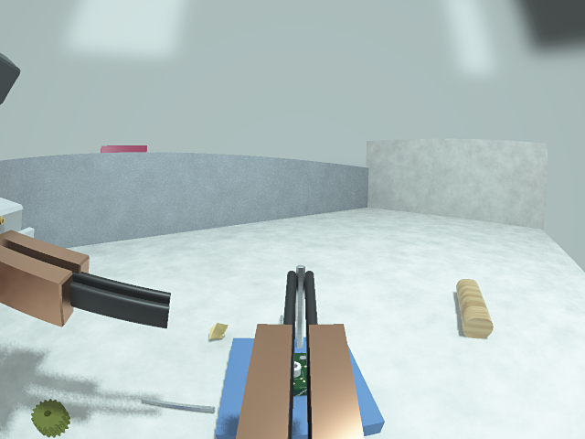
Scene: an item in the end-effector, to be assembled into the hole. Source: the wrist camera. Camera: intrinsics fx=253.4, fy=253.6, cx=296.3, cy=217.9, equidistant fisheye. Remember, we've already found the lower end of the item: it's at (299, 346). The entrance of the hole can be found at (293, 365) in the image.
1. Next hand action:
Turn the item 7° counterclockwise, as seen from its top. Shift the item 0.4 cm left and 0.4 cm away from the camera. Then guide it straight in.
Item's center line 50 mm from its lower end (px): (300, 284)
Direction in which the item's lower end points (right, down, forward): [-0.01, 0.99, 0.15]
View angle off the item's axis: 52°
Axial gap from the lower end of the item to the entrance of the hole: 2.2 cm
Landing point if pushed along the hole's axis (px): (298, 368)
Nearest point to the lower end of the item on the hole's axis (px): (294, 343)
